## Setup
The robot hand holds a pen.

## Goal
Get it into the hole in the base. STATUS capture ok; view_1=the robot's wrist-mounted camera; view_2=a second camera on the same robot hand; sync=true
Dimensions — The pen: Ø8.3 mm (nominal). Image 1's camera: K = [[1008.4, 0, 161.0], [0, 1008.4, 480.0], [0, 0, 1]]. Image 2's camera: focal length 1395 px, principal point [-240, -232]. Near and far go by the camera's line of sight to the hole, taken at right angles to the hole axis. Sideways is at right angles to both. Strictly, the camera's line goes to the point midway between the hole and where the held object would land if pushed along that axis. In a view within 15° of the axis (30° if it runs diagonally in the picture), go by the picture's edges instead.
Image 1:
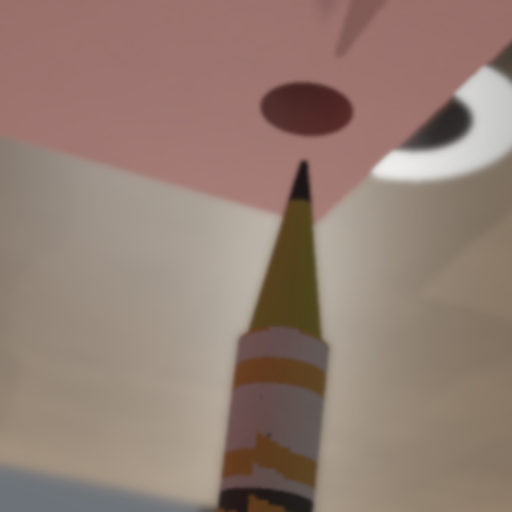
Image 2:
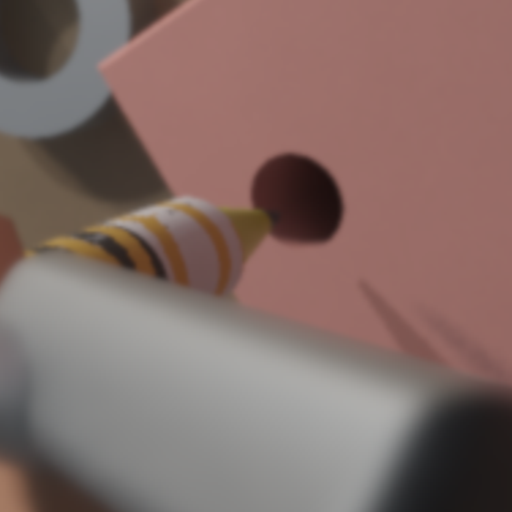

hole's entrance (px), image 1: [306, 110]
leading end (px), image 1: [304, 162]
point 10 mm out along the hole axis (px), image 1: [293, 206]
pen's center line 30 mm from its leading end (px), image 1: [269, 471]
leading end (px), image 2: [276, 216]
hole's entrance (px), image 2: [296, 200]
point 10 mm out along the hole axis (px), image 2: [255, 212]
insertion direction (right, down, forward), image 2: [0.65, 0.12, 0.75]
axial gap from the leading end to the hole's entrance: 5.8 mm
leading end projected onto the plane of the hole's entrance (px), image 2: [299, 209]
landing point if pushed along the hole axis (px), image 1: [311, 107]
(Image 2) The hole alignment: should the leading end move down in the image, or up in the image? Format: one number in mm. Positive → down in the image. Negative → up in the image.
-0.8
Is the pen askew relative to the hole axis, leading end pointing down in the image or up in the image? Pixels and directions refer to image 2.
up
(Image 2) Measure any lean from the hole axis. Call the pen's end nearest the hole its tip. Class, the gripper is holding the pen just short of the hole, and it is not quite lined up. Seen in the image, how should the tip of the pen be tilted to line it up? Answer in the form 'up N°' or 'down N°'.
down 2°
